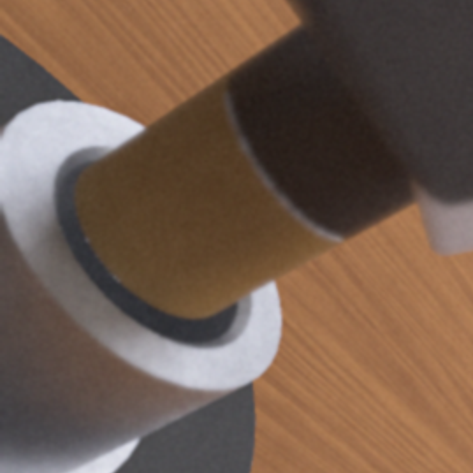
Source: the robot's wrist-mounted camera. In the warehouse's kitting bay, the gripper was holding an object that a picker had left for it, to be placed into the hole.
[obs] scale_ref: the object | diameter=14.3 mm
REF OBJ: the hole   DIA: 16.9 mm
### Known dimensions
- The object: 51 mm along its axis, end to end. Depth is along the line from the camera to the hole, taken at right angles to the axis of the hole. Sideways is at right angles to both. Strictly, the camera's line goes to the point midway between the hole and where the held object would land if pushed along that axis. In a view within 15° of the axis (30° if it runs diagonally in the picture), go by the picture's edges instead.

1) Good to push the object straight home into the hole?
Yes. It's lined up and straight, so push it straight in.
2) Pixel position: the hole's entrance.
[166, 249]
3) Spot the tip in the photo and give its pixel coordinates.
[157, 242]
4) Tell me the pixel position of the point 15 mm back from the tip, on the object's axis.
[296, 158]
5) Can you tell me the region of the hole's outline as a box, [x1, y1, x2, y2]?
[65, 156, 244, 339]
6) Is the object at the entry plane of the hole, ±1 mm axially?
yes
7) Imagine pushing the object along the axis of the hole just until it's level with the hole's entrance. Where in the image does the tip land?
[155, 243]
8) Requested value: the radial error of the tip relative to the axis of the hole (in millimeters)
1.0
